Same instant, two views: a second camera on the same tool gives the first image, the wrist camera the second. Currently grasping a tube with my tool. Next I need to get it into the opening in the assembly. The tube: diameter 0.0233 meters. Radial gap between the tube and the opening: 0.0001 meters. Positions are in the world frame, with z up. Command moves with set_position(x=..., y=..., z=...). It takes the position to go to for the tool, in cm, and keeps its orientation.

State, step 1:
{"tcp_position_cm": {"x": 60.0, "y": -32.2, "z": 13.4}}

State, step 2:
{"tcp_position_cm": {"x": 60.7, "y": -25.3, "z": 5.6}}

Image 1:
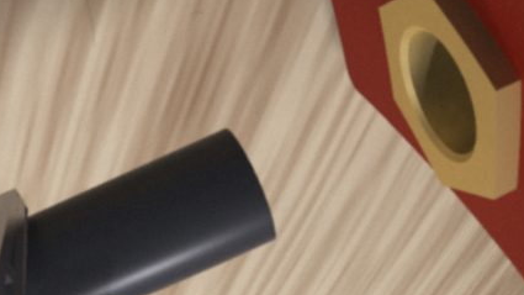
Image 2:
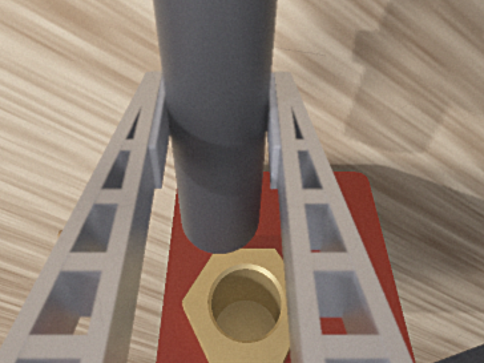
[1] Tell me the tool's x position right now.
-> 60.7

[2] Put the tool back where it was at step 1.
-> set_position(x=60.0, y=-32.2, z=13.4)
